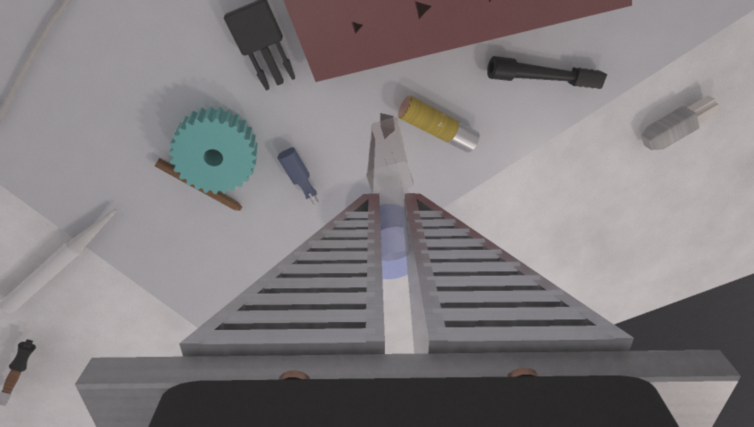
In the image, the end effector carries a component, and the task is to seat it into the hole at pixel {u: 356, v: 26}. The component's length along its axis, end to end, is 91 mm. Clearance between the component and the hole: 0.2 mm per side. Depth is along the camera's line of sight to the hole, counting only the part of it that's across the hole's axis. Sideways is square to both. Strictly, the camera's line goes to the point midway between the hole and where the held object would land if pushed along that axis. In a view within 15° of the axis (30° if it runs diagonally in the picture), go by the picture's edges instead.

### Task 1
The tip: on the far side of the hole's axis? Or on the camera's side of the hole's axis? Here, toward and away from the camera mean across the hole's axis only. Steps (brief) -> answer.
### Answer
Tip at (385, 117), hole at (356, 26)
Gap along the axis ≈ 62.4 mm
Pushed straight in, it lands at (407, 60)
Its miss has a component of 2.5 px away from the camera
Scale that way ≈ 1.99 px/mm
Offset = 2.5 / 1.99 = 1.3 mm
Answer: far side
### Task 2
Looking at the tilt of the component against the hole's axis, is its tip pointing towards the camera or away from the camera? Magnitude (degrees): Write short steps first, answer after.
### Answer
Tip at (385, 117)
50 mm back along its center line: (389, 175)
If it were straight, that would be at (357, 189)
The difference has a component of 25.8 px towards the camera
At about 2.63 px/mm, that's 25.8 / 2.63 = 9.8 mm
Its rear end leans asin(9.8 / 50) = 11° that way, so its tip points away from the camera
Answer: 11 deg away
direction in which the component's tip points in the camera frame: [-0.01, -0.52, 0.85]
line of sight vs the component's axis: 20 deg
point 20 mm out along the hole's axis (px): (346, 40)
